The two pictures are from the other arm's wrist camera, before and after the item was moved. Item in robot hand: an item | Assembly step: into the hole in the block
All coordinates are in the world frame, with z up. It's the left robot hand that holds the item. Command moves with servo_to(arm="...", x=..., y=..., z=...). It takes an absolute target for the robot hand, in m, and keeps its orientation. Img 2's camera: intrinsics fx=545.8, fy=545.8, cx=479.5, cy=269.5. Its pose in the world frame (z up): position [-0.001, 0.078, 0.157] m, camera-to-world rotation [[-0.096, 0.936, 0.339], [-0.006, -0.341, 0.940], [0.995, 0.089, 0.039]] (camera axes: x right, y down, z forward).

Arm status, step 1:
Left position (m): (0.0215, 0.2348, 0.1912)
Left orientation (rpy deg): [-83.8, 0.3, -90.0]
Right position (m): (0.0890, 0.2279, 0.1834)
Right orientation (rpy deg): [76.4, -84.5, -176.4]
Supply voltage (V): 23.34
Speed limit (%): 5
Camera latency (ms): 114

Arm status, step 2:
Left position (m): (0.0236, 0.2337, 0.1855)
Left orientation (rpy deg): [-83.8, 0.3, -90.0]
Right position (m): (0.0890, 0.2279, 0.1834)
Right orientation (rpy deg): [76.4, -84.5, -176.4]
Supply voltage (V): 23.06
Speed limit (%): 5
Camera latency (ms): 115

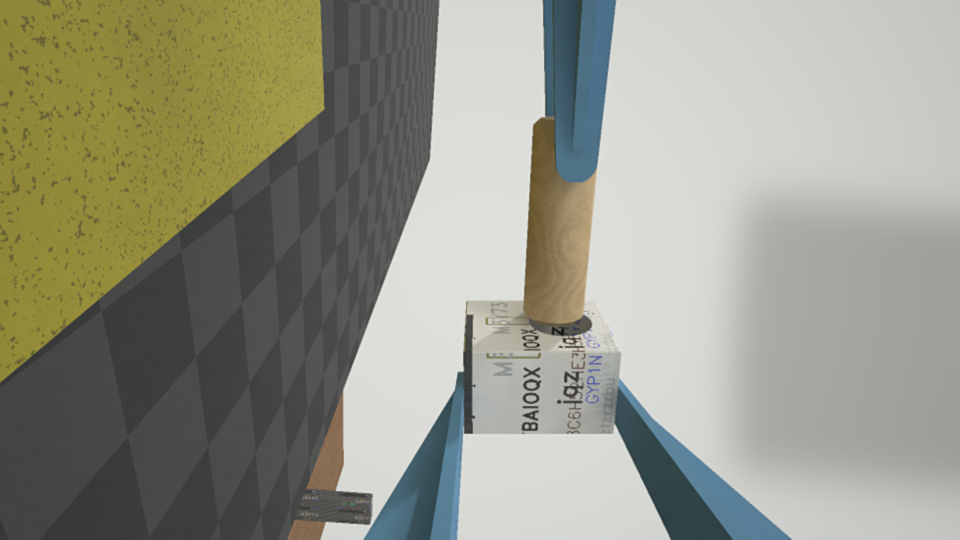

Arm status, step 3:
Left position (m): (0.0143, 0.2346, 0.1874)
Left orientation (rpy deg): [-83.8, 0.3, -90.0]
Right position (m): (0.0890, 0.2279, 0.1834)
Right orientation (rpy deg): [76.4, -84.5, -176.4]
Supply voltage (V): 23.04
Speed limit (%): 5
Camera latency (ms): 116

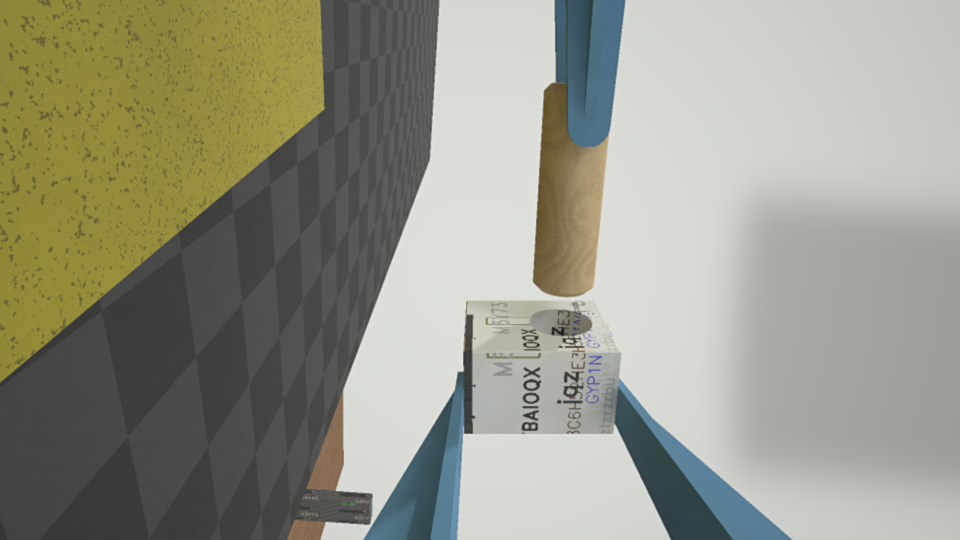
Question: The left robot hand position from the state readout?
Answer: (0.0143, 0.2346, 0.1874)

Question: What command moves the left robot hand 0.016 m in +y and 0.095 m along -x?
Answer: servo_to(arm="left", x=-0.0807, y=0.2506, z=0.1874)

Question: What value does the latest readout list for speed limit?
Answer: 5%
